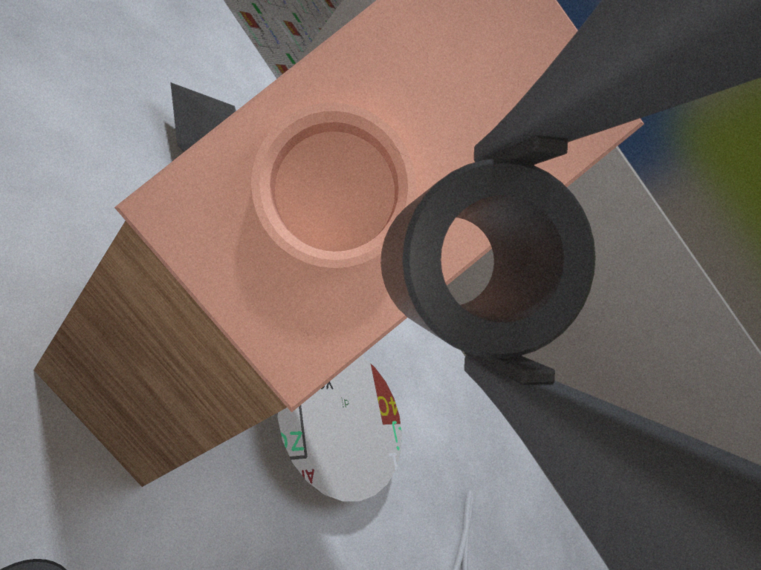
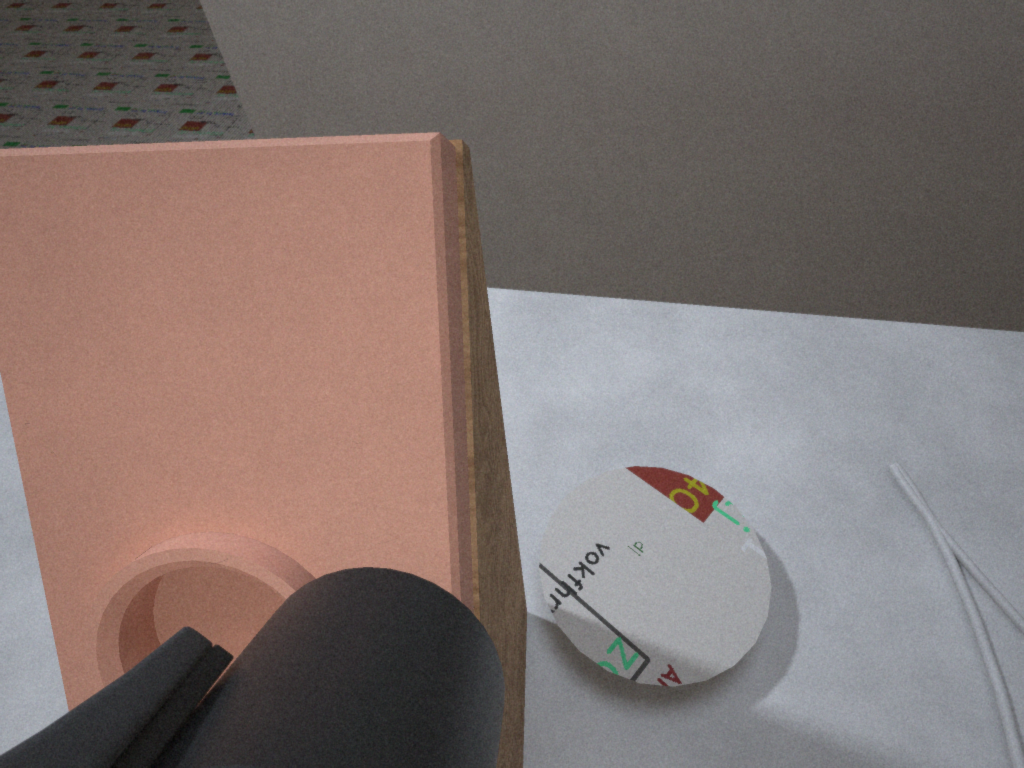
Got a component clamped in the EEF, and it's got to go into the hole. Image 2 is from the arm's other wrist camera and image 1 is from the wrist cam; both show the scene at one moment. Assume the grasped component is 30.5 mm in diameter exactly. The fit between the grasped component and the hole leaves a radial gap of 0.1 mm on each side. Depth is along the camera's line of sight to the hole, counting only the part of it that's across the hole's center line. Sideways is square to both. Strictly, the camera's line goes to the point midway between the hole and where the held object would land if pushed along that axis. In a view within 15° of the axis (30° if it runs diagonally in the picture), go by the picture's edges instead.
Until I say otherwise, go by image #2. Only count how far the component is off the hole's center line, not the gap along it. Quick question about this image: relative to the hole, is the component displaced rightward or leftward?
It's displaced rightward.
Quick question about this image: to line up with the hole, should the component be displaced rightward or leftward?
It should be displaced leftward.
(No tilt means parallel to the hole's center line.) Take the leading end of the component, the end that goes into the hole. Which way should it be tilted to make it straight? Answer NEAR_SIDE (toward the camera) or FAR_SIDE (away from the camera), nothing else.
NEAR_SIDE
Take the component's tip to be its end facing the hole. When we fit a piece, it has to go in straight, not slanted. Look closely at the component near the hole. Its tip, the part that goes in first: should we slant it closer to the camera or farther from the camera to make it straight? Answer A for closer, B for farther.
A
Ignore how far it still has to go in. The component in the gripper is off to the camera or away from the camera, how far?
To the camera, 23.1 mm.
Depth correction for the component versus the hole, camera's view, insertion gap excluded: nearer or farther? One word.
farther
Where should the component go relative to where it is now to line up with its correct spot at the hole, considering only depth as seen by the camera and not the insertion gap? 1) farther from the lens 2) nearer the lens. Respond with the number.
1
